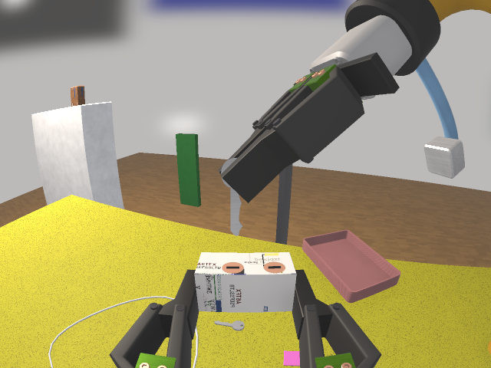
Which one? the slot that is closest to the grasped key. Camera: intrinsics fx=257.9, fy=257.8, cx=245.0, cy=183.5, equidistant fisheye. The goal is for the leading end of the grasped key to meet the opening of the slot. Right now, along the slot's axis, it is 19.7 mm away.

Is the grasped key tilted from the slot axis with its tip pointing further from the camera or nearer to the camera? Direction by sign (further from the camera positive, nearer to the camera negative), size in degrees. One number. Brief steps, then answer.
If it were straight, the grasped key would be seen about 65° from end-on
It's seen about 81° from end-on
Its tail end leans 81 - 65 = 16° further from the camera, so its tip points nearer to the camera
=> -16
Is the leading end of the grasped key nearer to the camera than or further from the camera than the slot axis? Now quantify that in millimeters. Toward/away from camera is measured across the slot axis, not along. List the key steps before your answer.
Tip at (236, 235), slot at (232, 267)
Gap along the axis ≈ 19.7 mm
Pushed straight in, it lands at (237, 263)
Its miss has a component of 3.7 px further from the camera
Scale that way ≈ 0.84 px/mm
Offset = 3.7 / 0.84 = 4.4 mm
=> Further, 4.4 mm
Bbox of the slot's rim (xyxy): [226, 266, 239, 268]
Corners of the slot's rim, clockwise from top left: (226, 266), (239, 266), (239, 268), (226, 268)
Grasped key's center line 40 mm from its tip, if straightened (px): (236, 168)
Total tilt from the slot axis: 16 degrees
